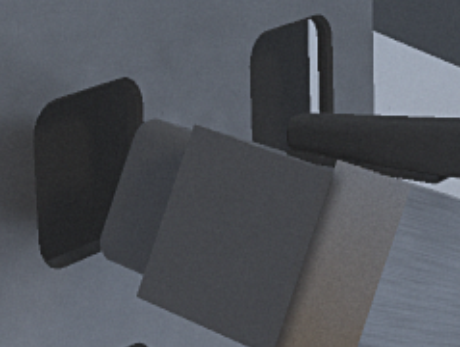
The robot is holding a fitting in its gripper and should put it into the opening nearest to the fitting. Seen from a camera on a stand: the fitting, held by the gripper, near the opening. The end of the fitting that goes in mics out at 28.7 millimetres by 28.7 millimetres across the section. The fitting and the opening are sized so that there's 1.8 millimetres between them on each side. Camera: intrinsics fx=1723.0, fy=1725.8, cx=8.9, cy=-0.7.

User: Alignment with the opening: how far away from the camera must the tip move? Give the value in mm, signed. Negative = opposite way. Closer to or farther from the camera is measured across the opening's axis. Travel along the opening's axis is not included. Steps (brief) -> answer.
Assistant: Tip at (156, 194), opening at (92, 171)
Gap along the axis ≈ 13.4 mm
Pushed straight in, it lands at (103, 183)
Its miss has a component of 13.0 px farther from the camera
Scale that way ≈ 3.08 px/mm
Offset = 13.0 / 3.08 = 4.2 mm
=> -4.2
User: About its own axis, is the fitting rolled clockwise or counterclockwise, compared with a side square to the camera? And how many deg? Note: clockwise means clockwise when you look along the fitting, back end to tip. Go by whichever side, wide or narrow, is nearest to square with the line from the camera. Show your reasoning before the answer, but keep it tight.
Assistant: Across its tip, its midline runs from (134, 259) to (178, 128)
Square to the camera, that would run from (131, 259) to (181, 129)
So it's rolled about 5° counterclockwise
=> 5 degrees counterclockwise
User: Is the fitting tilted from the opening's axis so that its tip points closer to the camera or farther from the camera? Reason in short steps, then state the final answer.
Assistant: If it were straight, the fitting would be seen about 54° from end-on
It's seen about 57° from end-on
Its back end leans 57 - 54 = 3° farther from the camera, so its tip points closer to the camera
=> Closer
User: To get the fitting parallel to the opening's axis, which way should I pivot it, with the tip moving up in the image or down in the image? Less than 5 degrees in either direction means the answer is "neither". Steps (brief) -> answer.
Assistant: Tip at (156, 194)
50 mm back along its center line: (376, 281)
If it were straight, that would be at (380, 237)
The difference has a component of 43.7 px down in the image
At about 5.66 px/mm, that's 43.7 / 5.66 = 7.7 mm
Its back end leans asin(7.7 / 50) = 9° that way, so its tip points up in the image
=> Down
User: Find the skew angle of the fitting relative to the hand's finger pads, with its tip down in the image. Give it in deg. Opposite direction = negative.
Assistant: -9
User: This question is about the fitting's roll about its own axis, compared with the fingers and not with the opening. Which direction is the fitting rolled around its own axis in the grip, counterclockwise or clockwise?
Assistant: Clockwise
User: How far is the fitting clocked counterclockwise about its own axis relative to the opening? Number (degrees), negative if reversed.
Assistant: -23
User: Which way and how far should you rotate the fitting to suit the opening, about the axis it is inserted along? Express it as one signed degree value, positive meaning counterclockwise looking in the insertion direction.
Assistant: +23°
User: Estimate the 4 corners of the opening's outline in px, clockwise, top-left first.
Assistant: (35, 110), (138, 76), (145, 227), (43, 271)
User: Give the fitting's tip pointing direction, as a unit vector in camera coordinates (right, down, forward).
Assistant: [-0.73, -0.24, 0.64]
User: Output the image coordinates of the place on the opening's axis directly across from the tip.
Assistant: (145, 181)
